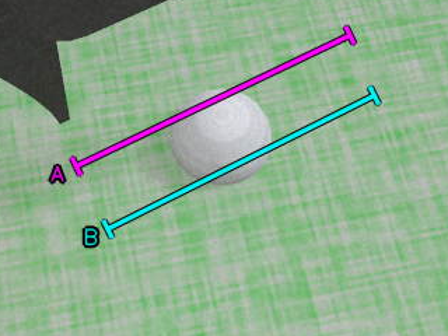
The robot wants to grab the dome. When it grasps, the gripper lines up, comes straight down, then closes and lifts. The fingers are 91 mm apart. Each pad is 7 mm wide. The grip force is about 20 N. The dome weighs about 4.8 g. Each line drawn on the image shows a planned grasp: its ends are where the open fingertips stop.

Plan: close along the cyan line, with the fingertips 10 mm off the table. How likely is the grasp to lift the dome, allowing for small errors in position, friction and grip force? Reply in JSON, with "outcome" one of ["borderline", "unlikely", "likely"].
{"outcome": "unlikely"}
